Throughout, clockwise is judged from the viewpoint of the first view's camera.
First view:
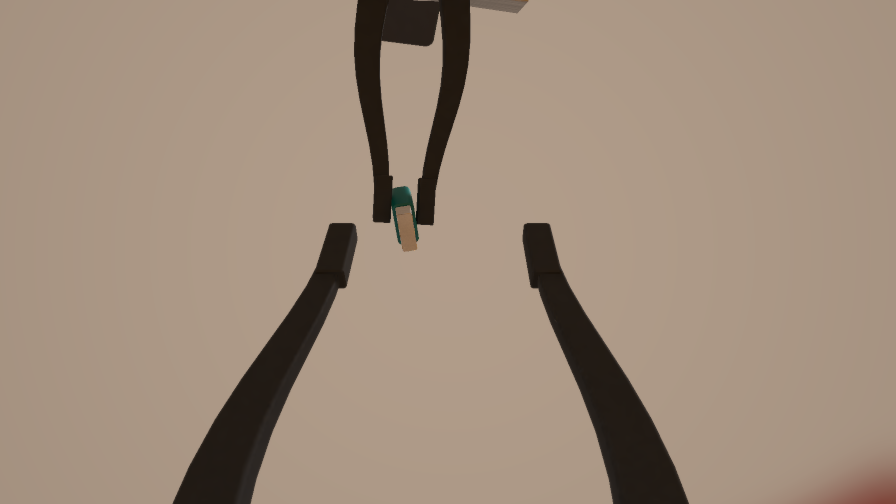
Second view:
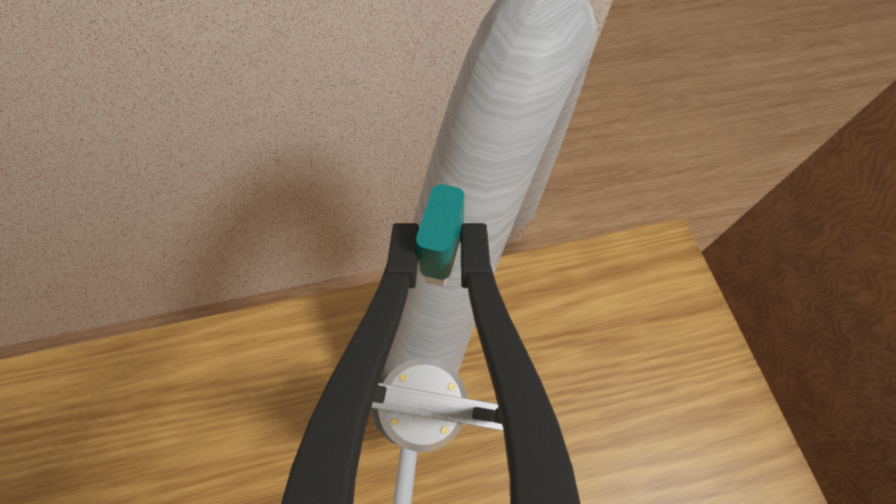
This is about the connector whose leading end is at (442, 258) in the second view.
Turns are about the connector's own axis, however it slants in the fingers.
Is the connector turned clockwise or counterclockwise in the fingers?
counterclockwise
